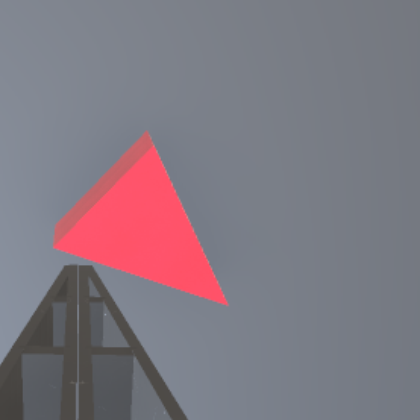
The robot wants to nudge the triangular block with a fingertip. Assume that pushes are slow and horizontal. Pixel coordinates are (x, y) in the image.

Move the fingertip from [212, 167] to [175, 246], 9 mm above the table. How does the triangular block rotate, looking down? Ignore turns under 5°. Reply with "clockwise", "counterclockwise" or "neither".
clockwise
